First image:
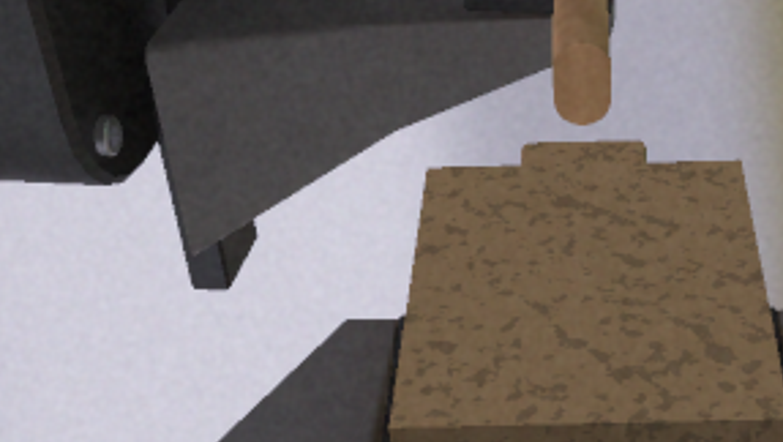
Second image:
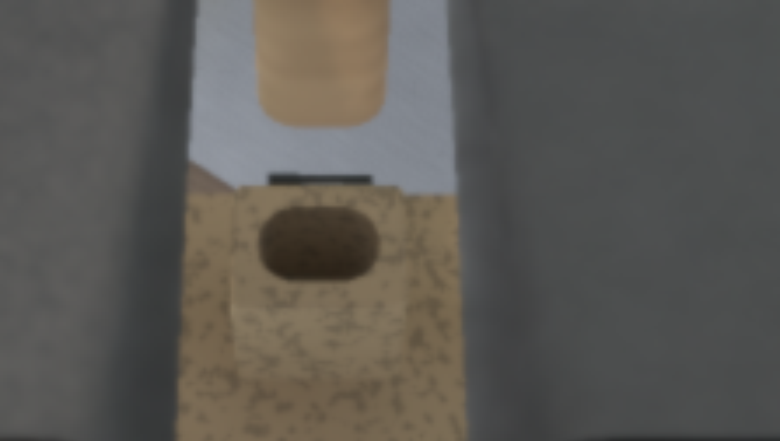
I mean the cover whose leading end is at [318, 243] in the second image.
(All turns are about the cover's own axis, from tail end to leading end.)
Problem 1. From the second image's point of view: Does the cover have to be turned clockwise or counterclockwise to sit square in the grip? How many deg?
0°

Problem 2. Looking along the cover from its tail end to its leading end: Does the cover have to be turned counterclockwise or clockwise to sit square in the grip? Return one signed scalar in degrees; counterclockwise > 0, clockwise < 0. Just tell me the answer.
0

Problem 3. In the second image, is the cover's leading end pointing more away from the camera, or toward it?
toward
